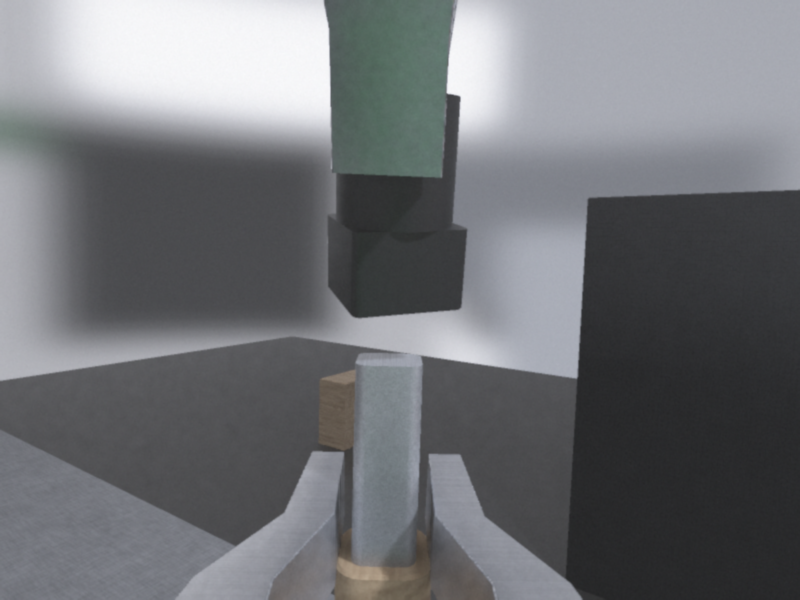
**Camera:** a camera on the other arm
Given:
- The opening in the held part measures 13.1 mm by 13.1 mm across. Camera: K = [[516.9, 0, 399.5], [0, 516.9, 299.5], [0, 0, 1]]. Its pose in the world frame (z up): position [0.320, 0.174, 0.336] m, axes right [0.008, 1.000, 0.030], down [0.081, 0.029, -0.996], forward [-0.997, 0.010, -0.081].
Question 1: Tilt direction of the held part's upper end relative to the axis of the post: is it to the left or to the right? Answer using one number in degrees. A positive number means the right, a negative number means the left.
0
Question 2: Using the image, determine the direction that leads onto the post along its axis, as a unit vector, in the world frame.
[0.00, 0.00, -1.00]
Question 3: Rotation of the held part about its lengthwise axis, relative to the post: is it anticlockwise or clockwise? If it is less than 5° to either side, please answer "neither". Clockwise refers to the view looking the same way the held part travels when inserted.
Anticlockwise
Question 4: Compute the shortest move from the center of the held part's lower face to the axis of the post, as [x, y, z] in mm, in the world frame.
[1.6, 0.0, 0.0]
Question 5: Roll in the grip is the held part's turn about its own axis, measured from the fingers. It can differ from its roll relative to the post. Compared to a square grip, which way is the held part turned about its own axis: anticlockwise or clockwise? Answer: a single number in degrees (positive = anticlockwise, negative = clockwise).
24
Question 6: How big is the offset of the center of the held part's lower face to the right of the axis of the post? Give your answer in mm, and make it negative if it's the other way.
0.1
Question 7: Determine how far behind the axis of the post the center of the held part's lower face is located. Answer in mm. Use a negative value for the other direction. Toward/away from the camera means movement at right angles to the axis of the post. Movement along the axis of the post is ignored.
1.6
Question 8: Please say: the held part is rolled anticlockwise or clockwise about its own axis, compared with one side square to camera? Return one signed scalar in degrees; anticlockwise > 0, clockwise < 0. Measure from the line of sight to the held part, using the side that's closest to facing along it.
20
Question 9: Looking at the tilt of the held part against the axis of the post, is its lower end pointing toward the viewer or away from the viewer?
Away
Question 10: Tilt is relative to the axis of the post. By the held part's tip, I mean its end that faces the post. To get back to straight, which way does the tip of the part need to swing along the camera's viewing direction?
Toward the camera
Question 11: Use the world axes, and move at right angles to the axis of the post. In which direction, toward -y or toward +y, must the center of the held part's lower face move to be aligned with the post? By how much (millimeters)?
0.0 mm
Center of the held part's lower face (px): x=391, y=297
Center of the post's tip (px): x=389, y=359
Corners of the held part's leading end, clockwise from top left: x=326, y=286, x=421, y=280, x=464, y=310, x=353, y=319
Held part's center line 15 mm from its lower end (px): x=393, y=218
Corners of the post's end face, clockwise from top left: x=359, y=352, x=420, y=354, x=423, y=367, x=354, y=365
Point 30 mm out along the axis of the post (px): x=393, y=199
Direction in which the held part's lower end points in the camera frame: [-0.04, 0.95, 0.30]
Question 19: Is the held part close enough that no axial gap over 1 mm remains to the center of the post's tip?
No
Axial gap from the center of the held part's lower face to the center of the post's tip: 11.7 mm
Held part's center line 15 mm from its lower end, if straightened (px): x=393, y=218
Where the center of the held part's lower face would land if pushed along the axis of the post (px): x=389, y=357
